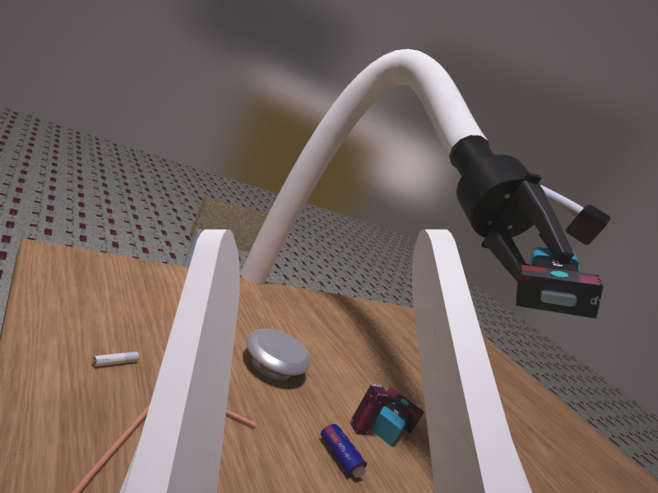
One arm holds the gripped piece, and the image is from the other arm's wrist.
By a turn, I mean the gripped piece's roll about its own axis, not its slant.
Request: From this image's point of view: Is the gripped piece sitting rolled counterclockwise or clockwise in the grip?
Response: counterclockwise
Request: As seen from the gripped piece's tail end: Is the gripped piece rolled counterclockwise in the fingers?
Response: no
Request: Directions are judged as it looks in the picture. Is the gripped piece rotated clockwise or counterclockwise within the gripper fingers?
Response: counterclockwise
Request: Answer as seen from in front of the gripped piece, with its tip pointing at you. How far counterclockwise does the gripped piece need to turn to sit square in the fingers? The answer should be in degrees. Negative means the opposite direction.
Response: -23
